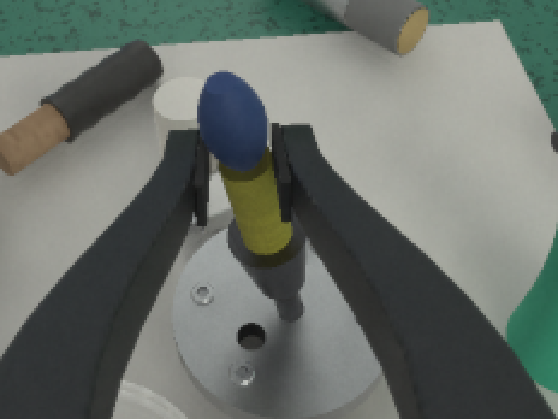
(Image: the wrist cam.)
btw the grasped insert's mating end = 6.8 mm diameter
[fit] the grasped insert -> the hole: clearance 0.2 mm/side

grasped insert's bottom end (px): (291, 310)
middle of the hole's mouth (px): (251, 336)
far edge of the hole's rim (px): (251, 323)
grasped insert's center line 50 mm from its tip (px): (254, 191)
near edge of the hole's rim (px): (251, 350)
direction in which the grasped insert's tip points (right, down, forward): [0.21, 0.74, 0.64]
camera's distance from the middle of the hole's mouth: 21.7 cm
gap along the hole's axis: 1 mm
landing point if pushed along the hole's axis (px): (291, 312)
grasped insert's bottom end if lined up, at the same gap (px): (251, 335)

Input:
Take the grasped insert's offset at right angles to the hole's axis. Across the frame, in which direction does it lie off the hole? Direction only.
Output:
right

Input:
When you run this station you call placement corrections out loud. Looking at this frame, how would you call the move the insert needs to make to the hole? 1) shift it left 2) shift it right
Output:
1

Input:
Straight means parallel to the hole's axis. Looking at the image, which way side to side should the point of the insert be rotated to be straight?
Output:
Left

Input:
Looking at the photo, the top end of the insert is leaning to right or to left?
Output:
left

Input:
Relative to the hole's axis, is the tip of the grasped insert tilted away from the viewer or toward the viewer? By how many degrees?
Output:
away, 1°

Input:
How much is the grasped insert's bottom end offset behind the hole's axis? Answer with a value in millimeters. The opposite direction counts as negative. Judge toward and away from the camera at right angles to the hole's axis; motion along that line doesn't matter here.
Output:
7
